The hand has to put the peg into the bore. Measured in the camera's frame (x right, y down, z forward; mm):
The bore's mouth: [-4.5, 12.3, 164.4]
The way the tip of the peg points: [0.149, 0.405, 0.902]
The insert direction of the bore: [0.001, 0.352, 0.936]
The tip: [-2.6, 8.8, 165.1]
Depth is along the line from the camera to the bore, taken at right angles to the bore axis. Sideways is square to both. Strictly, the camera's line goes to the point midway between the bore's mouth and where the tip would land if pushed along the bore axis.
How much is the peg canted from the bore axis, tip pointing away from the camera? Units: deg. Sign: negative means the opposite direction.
-4

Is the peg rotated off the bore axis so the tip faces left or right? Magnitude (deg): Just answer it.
Right, 8 degrees

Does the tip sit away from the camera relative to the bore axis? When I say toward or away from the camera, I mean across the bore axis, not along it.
Yes

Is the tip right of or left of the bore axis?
Right
